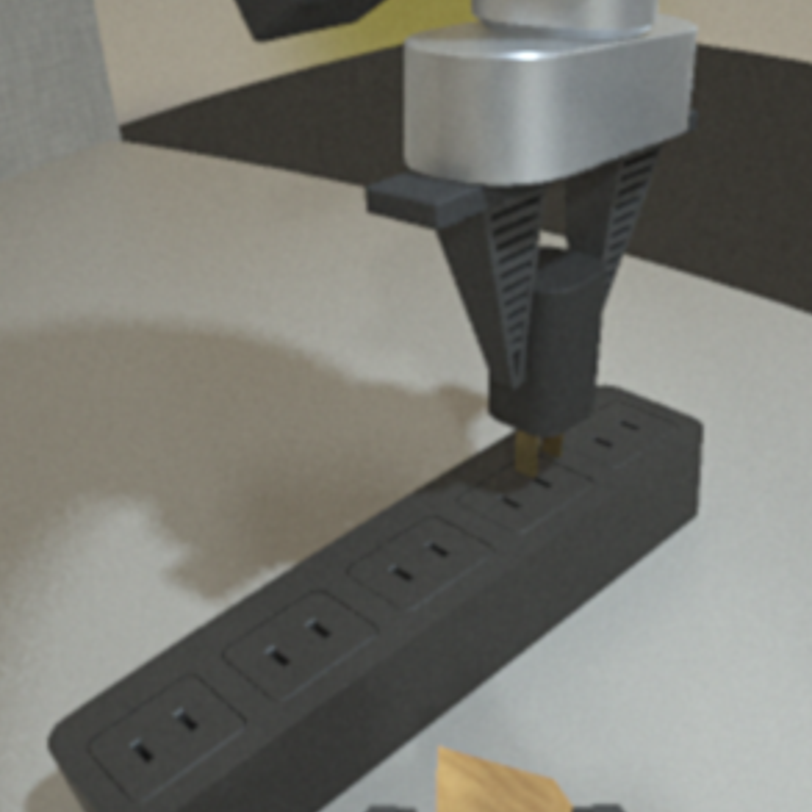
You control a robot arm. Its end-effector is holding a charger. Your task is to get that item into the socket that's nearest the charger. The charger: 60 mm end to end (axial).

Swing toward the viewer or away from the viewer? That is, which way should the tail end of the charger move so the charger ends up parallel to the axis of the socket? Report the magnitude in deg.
1 degree away

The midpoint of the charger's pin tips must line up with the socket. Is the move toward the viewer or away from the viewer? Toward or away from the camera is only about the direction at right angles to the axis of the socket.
toward

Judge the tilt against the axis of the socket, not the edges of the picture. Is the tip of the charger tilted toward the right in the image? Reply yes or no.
no

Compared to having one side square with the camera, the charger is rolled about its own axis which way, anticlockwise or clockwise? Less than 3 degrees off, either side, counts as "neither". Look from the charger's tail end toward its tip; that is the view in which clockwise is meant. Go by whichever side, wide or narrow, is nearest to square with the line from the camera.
clockwise

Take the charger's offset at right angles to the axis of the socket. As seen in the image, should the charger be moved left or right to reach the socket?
Left
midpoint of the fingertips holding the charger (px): (545, 358)
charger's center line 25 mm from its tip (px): (543, 386)
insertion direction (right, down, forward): [0.05, 0.74, 0.68]
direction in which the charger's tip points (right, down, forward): [-0.04, 0.73, 0.69]
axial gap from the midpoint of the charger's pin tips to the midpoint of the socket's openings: 5 mm
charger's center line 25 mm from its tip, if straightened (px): (534, 386)
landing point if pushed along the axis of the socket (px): (539, 477)
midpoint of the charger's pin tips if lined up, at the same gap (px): (524, 477)
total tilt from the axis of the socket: 5 degrees
